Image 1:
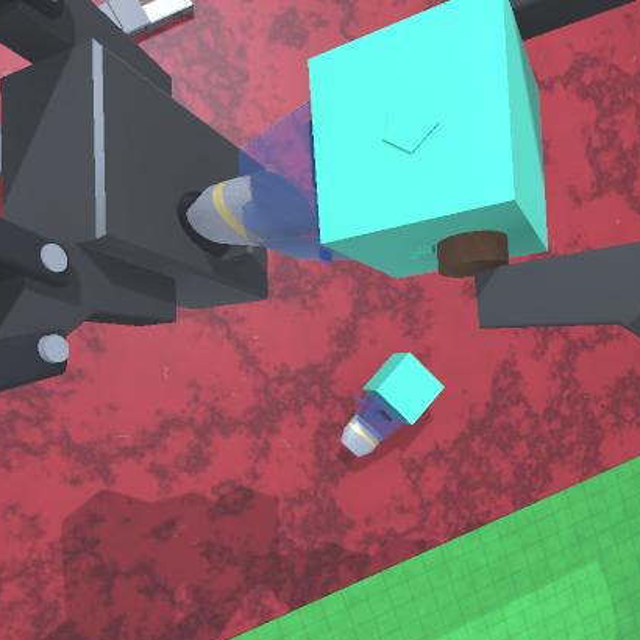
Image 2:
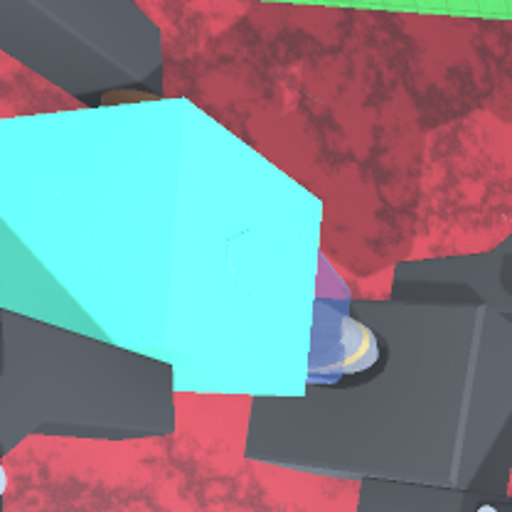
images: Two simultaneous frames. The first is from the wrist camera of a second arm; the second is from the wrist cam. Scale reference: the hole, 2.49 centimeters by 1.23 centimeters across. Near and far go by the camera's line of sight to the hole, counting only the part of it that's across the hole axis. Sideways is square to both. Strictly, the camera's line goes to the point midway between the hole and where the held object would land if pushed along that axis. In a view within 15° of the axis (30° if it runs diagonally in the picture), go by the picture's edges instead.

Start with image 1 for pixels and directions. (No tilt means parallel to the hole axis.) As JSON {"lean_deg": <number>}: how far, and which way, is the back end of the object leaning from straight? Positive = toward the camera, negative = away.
{"lean_deg": 2}

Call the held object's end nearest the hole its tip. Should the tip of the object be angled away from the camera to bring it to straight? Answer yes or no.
no

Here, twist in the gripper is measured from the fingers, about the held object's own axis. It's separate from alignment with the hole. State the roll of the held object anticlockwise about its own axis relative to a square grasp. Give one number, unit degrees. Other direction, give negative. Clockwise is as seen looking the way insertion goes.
-9

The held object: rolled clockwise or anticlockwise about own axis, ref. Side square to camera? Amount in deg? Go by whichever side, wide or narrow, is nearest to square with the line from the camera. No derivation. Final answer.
24 degrees clockwise

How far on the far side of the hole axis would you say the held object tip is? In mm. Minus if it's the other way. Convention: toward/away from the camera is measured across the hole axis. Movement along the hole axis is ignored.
-2.5

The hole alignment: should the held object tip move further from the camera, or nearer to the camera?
further

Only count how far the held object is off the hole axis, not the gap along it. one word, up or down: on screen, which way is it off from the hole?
up

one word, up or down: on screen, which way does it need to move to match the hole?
down

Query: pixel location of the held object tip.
(212, 224)

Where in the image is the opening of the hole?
(218, 229)

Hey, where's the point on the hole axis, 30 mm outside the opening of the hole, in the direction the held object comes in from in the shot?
(335, 206)

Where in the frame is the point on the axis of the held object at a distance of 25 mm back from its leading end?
(306, 198)

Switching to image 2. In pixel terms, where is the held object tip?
(344, 354)

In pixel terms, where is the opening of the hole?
(335, 354)

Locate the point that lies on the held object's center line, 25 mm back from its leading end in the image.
(273, 321)

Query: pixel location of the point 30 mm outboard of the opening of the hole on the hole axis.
(238, 308)

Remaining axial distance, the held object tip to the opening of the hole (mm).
0.6 mm

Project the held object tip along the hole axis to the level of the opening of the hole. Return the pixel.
(346, 355)

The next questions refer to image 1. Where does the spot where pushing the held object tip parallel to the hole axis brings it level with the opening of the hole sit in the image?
(210, 225)

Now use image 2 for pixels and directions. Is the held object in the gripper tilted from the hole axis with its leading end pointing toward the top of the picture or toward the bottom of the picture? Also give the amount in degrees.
0 degrees
